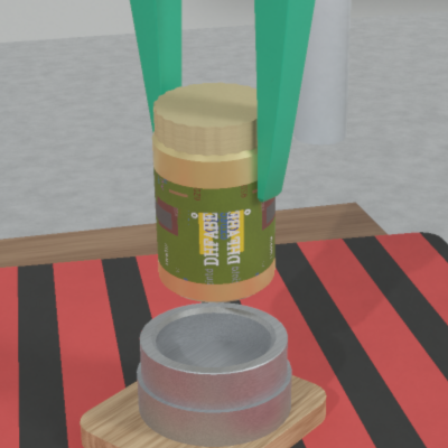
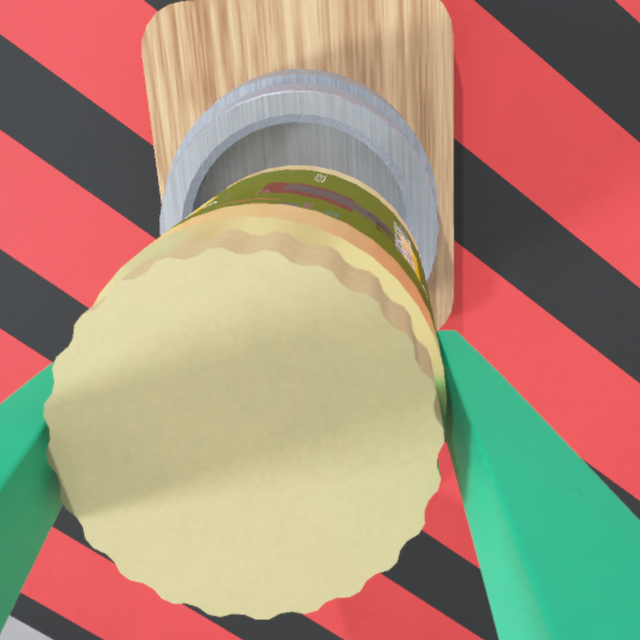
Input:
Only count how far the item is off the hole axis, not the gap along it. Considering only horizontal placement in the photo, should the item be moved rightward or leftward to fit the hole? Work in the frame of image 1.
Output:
It should be moved leftward.
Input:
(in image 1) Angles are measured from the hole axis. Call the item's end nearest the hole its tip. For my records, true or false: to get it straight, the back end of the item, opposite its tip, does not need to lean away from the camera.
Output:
False
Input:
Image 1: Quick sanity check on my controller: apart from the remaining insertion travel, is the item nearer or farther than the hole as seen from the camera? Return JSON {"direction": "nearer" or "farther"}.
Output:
{"direction": "farther"}
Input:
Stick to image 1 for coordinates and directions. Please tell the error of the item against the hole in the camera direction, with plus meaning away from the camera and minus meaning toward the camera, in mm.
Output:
+3.4 mm
